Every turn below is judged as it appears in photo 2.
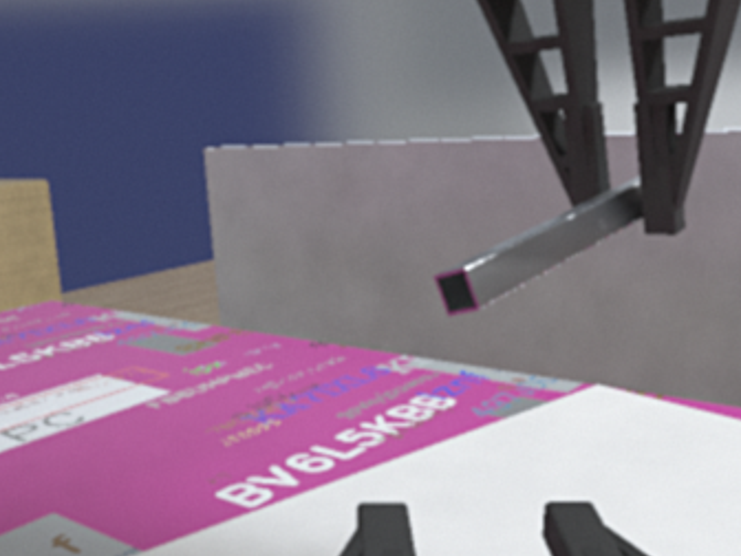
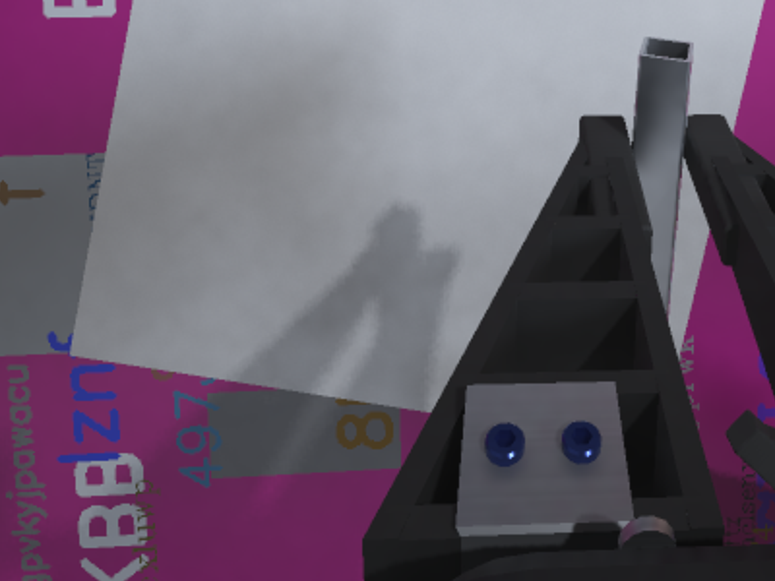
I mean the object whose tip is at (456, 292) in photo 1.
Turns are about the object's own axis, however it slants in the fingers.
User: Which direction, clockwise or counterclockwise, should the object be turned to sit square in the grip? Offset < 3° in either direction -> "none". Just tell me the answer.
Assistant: Counterclockwise
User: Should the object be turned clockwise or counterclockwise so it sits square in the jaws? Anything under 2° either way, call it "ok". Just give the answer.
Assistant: Counterclockwise
